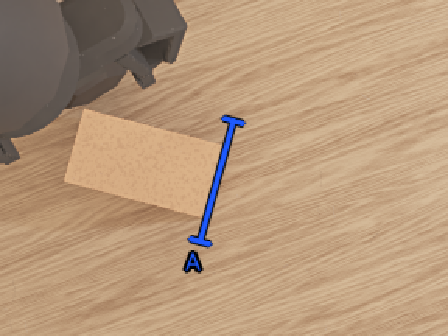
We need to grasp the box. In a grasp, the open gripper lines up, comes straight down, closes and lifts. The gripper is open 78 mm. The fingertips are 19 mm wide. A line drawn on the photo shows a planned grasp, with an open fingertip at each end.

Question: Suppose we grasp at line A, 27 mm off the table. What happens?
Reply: It's held firmly, and lifts cleanly.
